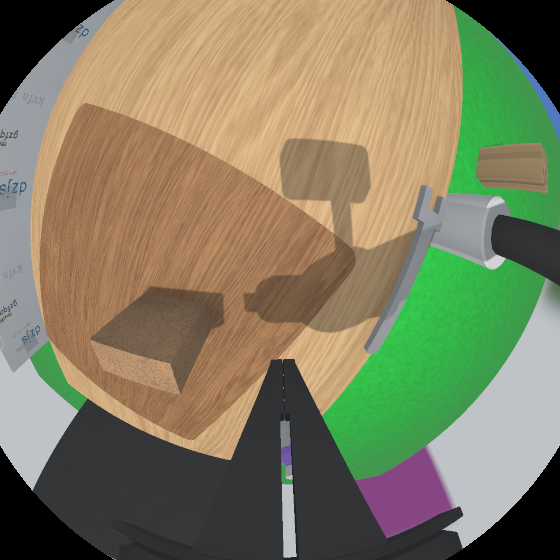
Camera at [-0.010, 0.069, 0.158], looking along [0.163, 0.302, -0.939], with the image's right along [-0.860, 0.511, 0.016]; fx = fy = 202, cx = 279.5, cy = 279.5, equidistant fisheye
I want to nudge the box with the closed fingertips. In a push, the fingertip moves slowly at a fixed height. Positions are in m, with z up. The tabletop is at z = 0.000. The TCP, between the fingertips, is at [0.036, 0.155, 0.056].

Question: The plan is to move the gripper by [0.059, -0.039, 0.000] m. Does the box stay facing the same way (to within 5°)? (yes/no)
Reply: yes

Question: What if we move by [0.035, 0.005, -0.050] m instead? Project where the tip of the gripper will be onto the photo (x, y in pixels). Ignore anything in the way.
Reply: [251, 344]
